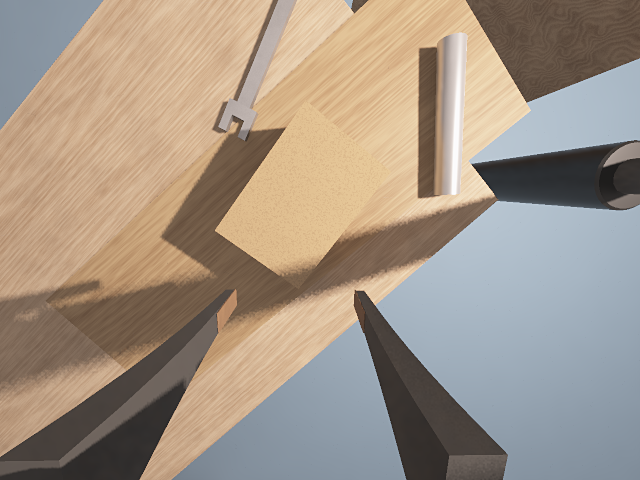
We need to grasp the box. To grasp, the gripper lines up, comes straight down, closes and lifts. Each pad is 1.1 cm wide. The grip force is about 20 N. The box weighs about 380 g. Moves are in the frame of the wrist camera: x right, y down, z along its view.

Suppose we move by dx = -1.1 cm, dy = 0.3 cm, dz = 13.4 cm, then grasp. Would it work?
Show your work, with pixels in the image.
Open fingertips: (264, 274) and (329, 274)
Their height above the table: 6.9 cm
Way in: clear.
The fingers overlap it by 2.8 cm from their tips.
They meet a corner or a slope.
That's too steep for friction to hold.
Answer: No

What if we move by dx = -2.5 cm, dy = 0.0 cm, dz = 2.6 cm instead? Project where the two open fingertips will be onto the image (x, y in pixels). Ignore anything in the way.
(213, 289) and (315, 289)

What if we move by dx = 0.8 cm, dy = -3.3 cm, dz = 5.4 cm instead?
(266, 243) and (354, 244)
